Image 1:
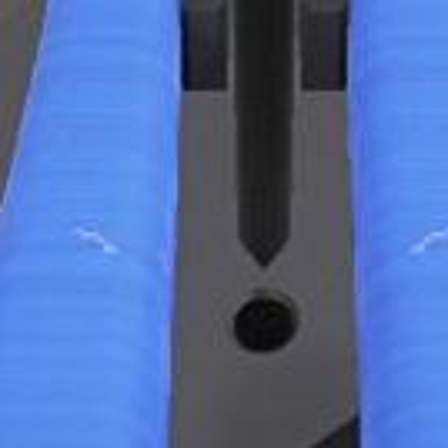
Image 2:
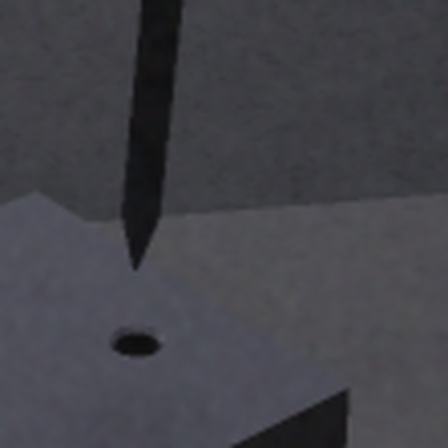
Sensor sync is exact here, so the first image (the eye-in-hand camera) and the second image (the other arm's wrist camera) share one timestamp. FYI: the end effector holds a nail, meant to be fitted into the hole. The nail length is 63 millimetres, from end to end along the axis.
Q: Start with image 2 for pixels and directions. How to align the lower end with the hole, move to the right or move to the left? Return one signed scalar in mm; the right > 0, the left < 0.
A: 0

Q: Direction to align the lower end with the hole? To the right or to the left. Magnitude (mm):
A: 0 mm

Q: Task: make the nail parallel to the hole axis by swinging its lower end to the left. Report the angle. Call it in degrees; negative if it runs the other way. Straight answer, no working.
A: -5

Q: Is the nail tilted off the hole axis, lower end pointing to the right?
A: No

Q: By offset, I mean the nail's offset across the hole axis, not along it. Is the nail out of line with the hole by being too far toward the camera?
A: No

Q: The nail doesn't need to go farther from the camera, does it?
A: No, it doesn't.

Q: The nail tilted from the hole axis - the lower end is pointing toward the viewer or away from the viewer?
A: Toward

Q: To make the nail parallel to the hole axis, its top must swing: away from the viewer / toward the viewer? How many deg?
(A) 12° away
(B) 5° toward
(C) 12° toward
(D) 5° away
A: B

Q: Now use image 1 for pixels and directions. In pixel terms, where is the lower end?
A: (264, 265)

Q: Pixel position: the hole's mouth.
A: (262, 320)

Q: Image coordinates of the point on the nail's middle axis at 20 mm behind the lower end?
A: (264, 138)

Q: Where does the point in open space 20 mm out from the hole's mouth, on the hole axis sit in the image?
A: (239, 180)

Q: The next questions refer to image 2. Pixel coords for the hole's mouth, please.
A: (137, 340)

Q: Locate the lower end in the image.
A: (135, 268)

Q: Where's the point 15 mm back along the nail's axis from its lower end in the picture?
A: (149, 127)

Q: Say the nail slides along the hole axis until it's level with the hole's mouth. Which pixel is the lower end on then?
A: (135, 336)

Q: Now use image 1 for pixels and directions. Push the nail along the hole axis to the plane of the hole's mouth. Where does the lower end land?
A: (272, 318)

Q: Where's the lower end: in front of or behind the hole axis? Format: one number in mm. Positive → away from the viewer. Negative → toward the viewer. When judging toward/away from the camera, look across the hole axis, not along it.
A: 0
